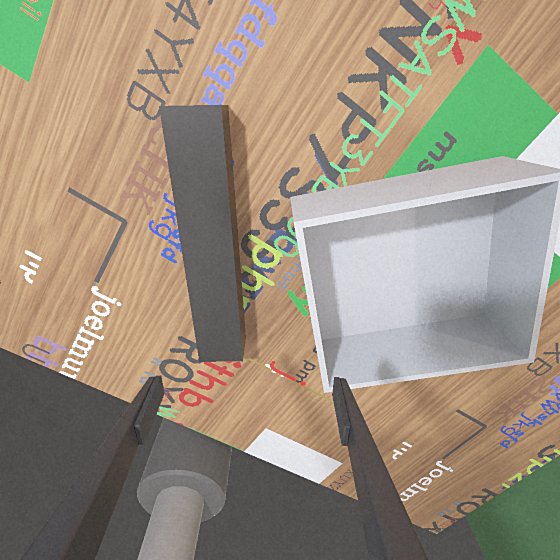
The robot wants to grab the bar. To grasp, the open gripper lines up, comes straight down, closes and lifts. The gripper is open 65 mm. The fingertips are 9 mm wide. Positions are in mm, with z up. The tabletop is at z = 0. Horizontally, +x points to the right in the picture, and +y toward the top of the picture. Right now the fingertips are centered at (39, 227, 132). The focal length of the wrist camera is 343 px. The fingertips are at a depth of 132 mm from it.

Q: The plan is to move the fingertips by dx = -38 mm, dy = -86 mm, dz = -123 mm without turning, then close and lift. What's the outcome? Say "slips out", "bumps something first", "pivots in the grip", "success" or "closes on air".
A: closes on air

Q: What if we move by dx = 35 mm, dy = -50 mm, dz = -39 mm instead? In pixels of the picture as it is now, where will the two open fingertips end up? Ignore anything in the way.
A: (261, 400) and (379, 401)

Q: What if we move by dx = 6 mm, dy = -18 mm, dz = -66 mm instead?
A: (211, 324) and (324, 325)

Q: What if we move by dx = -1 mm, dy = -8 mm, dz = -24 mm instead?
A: (180, 359) and (323, 360)

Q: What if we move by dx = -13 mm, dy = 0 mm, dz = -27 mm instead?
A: (153, 340) and (296, 342)
